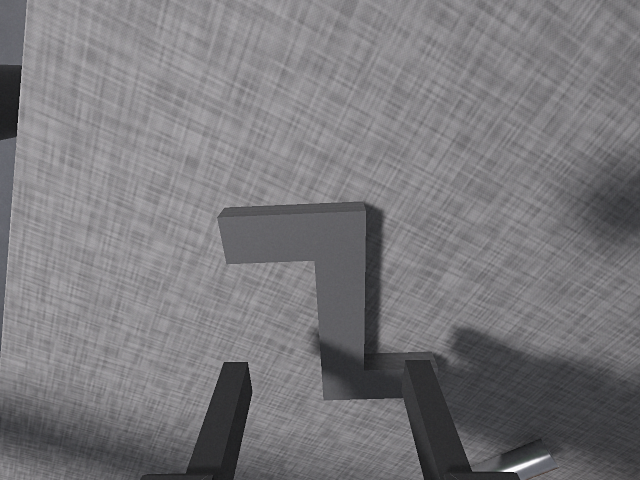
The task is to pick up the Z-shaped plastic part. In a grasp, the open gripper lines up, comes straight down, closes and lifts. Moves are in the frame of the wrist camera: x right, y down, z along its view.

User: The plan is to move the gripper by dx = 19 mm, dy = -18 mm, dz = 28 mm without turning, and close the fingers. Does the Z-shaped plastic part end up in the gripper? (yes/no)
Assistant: yes

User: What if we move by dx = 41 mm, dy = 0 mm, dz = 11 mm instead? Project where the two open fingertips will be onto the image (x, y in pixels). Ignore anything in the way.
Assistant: (350, 366) and (492, 365)

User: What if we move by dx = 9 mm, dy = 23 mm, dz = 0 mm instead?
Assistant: (274, 436) and (427, 435)

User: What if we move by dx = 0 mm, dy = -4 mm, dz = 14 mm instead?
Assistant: (256, 354) and (395, 353)
